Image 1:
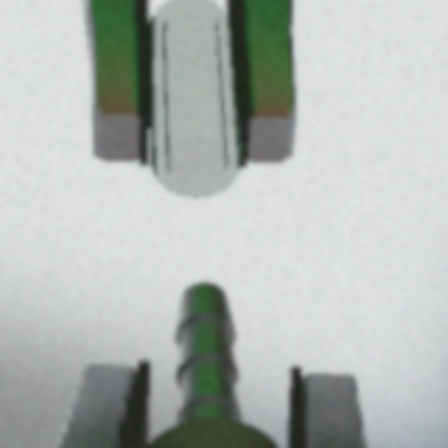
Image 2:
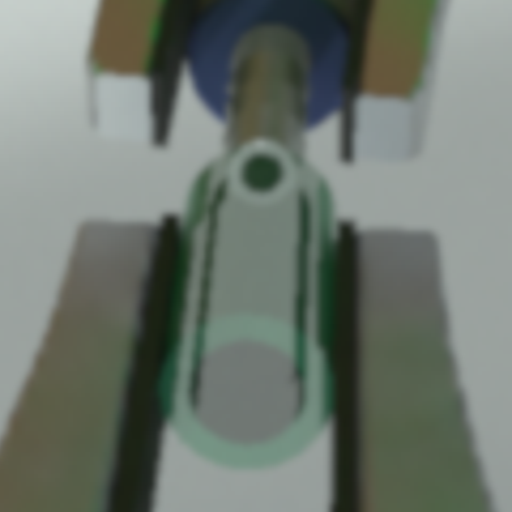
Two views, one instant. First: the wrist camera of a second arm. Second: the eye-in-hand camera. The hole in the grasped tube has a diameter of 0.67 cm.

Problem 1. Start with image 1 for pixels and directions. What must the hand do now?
Shift the grasped tube 4.4 mm away from the camera. Then slide it straight on.
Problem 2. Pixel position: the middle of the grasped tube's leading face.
x=197, y=163
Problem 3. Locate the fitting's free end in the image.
x=204, y=299
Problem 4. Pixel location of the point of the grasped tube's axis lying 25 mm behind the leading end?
x=190, y=37
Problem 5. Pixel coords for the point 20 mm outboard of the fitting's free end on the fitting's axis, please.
x=198, y=182
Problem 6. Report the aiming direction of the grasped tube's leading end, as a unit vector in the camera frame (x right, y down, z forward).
[0.04, 0.67, -0.74]
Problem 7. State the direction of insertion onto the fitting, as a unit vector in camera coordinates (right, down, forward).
[0.04, 0.67, -0.74]
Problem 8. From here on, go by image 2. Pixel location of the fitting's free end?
x=261, y=173
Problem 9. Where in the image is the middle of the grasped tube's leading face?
x=260, y=213
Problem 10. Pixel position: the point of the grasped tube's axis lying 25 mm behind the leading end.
x=247, y=381
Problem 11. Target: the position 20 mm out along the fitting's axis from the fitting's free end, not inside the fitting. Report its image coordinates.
x=252, y=287
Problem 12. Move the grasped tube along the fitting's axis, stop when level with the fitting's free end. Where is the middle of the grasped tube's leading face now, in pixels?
x=268, y=117
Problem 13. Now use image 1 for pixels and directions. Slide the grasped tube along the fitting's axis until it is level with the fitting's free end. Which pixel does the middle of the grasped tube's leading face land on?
x=201, y=267
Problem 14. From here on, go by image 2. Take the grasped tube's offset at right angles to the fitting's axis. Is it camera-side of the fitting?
Yes.
